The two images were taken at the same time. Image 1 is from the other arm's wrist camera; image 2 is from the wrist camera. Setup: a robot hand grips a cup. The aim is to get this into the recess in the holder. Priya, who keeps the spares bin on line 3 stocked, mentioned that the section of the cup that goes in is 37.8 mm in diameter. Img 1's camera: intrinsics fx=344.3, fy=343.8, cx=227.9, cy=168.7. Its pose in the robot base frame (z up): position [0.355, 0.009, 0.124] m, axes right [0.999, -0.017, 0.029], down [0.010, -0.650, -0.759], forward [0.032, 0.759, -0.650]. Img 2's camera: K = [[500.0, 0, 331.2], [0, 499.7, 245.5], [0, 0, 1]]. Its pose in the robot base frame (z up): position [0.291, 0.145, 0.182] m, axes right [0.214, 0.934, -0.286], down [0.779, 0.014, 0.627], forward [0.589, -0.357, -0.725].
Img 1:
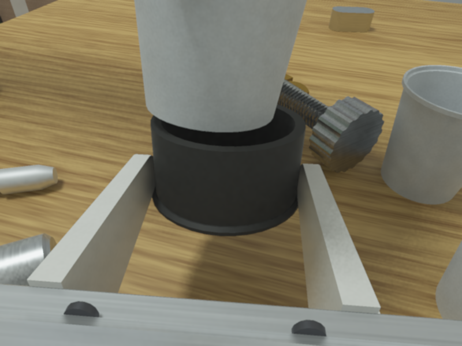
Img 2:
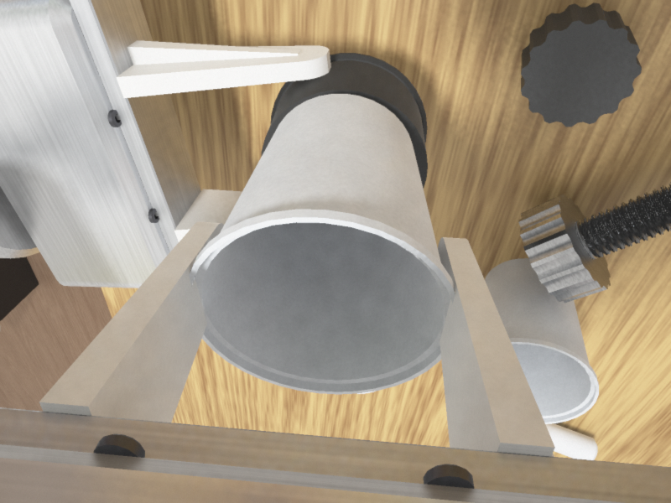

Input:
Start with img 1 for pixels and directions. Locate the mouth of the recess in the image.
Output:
(228, 119)

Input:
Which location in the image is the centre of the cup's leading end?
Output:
(210, 106)

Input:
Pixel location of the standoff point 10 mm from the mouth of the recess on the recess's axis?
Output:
(229, 86)

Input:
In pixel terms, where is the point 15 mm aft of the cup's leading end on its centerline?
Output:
(215, 54)

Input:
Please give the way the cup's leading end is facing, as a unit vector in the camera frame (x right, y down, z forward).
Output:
[-0.11, 0.86, 0.49]

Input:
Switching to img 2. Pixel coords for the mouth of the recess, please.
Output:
(343, 171)

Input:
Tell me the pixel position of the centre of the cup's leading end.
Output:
(341, 160)

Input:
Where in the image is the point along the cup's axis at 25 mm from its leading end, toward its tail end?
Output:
(333, 221)

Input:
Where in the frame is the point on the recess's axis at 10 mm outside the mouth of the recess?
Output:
(340, 190)

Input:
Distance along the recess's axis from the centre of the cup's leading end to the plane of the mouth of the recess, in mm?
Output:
3.7 mm

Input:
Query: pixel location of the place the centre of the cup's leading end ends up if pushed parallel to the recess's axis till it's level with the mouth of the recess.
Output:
(342, 153)

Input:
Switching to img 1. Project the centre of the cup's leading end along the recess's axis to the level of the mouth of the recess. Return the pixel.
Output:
(210, 117)

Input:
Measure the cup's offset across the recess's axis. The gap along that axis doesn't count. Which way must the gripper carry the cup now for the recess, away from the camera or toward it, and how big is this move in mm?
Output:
Toward the camera, 0.9 mm.

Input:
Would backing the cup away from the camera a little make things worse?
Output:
Yes

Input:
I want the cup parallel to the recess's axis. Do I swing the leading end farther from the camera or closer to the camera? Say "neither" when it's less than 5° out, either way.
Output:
neither

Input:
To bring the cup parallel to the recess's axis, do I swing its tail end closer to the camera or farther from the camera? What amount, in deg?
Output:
2° farther

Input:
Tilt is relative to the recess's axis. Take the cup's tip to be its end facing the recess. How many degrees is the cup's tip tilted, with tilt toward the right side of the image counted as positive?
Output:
-5°

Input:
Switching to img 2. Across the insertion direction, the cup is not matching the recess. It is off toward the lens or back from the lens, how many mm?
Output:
Toward the lens, 5.3 mm.

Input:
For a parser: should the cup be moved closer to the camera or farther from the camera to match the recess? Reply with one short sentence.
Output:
It should be moved farther from the camera.

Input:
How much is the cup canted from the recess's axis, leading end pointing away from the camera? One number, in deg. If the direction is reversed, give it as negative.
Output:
-5
